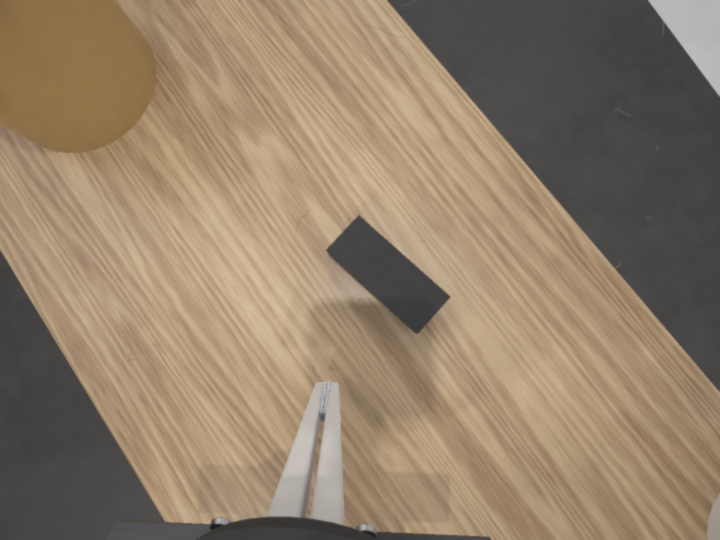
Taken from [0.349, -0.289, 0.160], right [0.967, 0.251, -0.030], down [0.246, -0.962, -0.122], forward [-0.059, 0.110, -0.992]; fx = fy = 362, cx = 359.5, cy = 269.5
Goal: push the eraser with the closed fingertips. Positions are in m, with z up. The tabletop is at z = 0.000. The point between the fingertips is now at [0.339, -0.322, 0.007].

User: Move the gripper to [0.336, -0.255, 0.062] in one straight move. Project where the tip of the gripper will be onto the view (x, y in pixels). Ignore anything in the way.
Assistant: [356, 183]

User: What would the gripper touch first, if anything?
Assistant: Nothing

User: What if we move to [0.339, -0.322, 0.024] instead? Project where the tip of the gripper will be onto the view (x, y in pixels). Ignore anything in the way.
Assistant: [322, 394]
